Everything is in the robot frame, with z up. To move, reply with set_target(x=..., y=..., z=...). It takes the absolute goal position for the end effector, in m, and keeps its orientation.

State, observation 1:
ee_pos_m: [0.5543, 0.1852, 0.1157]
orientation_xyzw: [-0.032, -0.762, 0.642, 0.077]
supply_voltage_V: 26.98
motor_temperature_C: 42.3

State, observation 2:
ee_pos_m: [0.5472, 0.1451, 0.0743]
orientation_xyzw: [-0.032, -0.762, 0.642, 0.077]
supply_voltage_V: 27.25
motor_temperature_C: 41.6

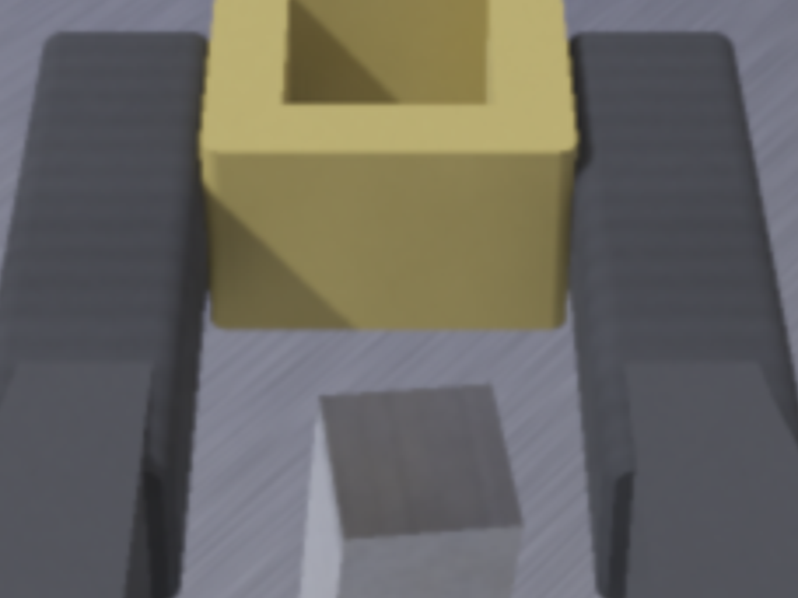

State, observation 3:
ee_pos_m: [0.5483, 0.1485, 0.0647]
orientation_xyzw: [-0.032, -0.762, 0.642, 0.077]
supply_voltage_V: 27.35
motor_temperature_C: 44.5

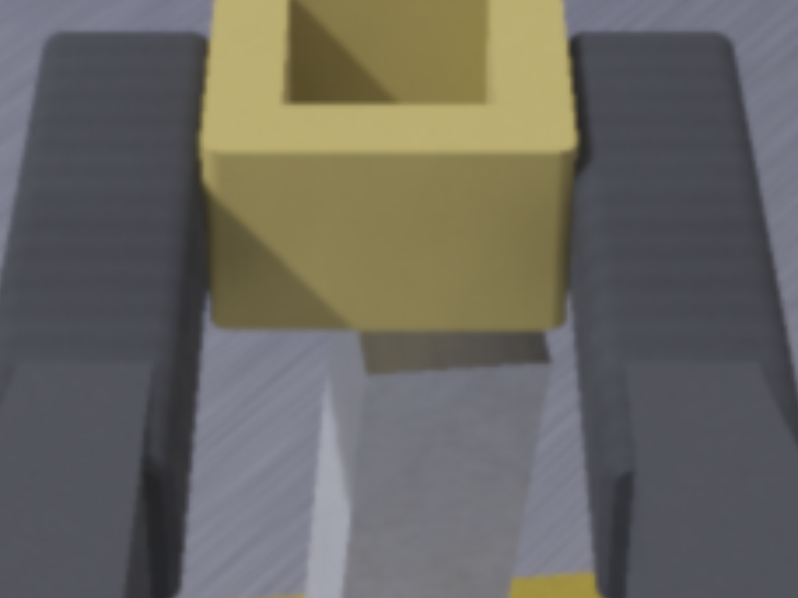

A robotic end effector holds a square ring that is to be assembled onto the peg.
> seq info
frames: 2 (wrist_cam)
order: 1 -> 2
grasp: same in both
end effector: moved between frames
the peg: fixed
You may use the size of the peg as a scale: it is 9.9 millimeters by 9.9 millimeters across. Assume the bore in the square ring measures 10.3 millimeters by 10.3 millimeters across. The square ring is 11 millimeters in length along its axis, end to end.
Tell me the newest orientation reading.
[-0.032, -0.762, 0.642, 0.077]
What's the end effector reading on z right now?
0.0647
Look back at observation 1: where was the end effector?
[0.5543, 0.1852, 0.1157]
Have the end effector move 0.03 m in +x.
set_target(x=0.5783, y=0.1485, z=0.0647)
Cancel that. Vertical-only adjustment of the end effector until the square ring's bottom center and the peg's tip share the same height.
set_target(x=0.5483, y=0.1485, z=0.0601)
